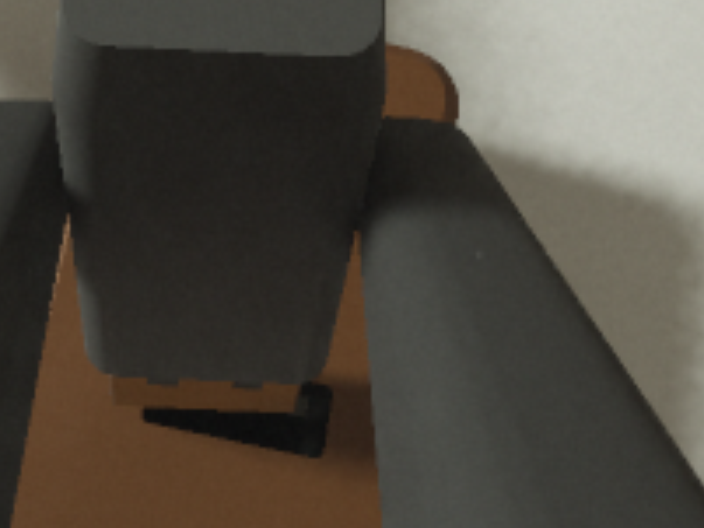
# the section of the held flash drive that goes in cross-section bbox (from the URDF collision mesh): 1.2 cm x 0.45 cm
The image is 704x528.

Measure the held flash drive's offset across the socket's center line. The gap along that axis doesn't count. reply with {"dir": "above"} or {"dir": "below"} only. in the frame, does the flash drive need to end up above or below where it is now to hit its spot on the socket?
{"dir": "below"}

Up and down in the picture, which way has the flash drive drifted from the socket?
Up

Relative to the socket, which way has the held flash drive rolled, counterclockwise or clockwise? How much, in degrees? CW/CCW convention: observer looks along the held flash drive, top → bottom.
7.4° counterclockwise

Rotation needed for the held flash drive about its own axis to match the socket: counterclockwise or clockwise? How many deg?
7.4° clockwise

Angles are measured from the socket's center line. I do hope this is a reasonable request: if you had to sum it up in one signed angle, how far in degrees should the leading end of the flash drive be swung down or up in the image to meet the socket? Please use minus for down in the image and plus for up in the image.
+6.6°

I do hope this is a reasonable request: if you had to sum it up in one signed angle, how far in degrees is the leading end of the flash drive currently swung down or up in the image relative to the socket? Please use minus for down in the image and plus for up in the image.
-6.6°

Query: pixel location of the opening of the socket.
(238, 403)

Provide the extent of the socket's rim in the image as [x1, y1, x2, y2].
[140, 347, 334, 460]

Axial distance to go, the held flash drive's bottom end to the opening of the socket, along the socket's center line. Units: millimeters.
Unclear from nearly end-on: roughly 0 to 7 mm. A look from the side would help.

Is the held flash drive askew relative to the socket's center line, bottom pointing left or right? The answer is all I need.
right

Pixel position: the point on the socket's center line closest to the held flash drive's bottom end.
(244, 396)

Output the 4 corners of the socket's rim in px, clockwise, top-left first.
(154, 347), (334, 386), (322, 460), (140, 421)

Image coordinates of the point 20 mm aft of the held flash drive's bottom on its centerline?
(211, 261)

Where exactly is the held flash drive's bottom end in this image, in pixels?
(205, 376)

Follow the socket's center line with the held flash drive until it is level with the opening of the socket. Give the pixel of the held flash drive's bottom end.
(199, 384)
